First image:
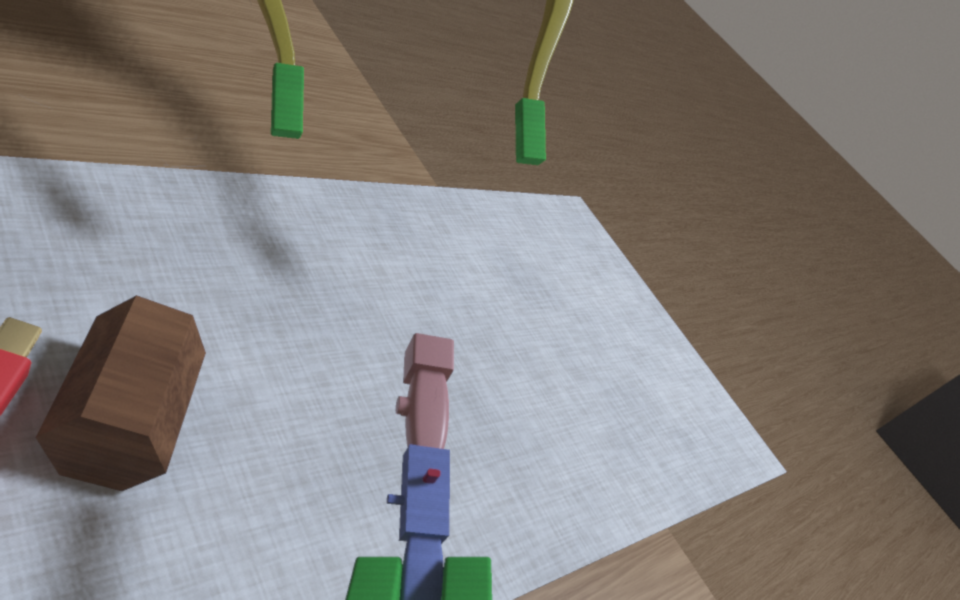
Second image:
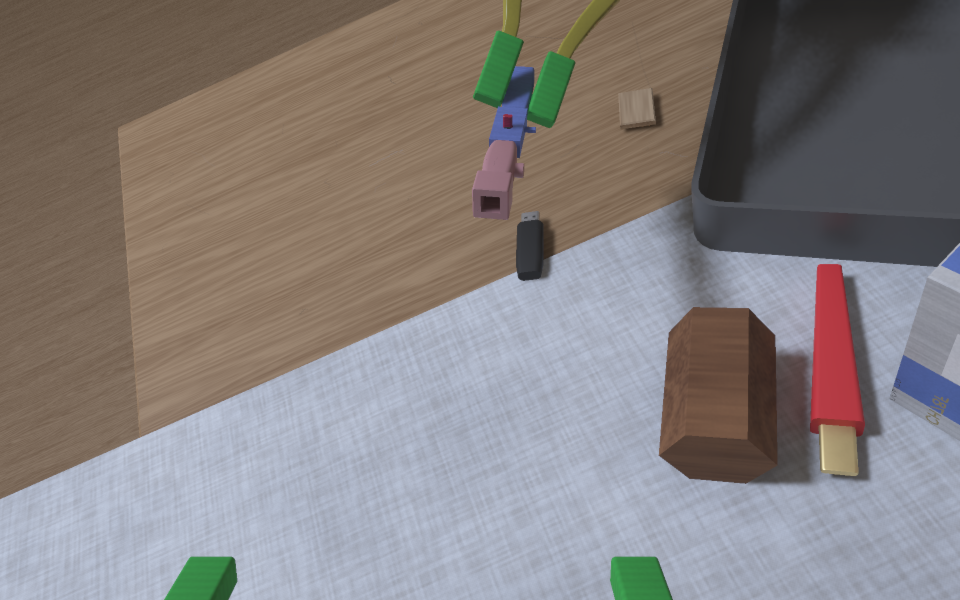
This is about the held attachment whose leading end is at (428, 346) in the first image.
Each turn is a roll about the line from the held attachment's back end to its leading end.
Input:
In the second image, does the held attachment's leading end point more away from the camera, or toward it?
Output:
toward
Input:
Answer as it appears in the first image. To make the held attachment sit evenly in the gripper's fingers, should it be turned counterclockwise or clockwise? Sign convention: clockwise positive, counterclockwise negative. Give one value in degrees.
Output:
-19
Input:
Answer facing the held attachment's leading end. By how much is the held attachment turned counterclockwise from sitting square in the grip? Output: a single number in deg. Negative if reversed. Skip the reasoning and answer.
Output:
19
